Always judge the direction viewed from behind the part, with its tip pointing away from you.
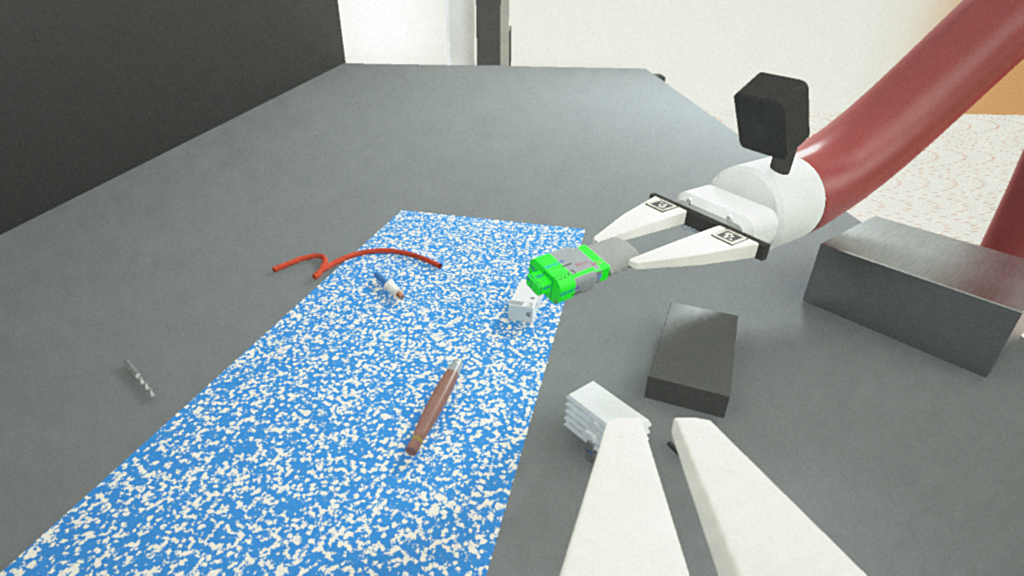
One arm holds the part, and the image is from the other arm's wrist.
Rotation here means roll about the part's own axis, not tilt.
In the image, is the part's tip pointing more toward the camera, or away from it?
Toward

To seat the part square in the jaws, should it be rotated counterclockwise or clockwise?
Clockwise
